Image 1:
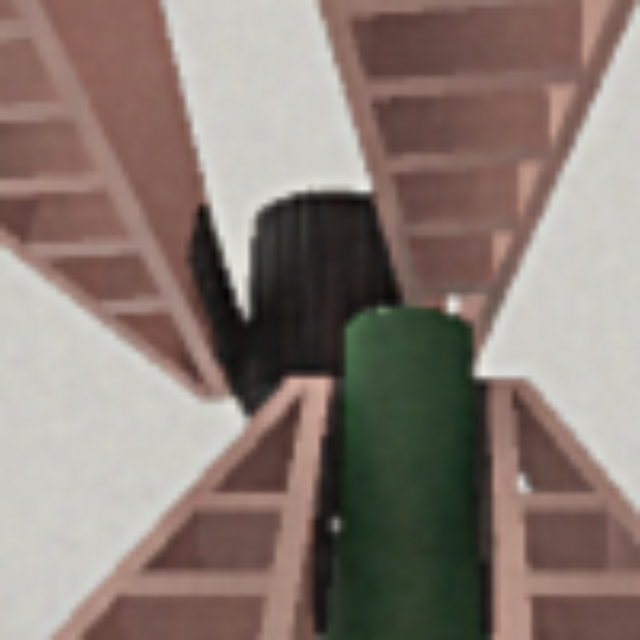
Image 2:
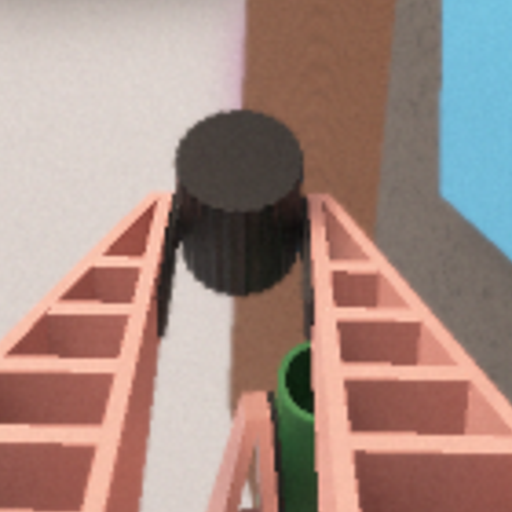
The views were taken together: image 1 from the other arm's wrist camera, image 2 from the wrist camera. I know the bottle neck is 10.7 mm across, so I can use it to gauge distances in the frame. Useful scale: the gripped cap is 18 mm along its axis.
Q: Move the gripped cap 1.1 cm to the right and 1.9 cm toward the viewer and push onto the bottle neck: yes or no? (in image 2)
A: Yes. It's already straight, so go ahead.

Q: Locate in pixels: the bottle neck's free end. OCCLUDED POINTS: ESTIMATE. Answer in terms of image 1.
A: (410, 329)

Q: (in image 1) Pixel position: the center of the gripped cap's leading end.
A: (329, 409)

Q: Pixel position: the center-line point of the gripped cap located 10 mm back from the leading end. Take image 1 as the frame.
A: (334, 306)

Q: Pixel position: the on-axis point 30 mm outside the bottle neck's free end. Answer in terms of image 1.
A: (415, 20)

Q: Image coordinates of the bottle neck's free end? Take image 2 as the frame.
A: (319, 380)

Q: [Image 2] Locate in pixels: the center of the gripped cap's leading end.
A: (240, 242)

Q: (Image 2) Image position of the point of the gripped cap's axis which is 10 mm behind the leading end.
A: (239, 197)

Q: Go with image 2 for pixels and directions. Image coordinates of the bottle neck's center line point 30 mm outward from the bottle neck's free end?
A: (331, 233)

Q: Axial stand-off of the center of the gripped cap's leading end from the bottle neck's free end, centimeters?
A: 0.0 cm

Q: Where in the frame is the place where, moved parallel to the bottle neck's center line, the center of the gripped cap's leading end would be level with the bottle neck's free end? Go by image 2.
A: (240, 243)

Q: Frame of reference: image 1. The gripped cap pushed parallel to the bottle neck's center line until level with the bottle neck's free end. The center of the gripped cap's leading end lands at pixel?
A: (329, 411)
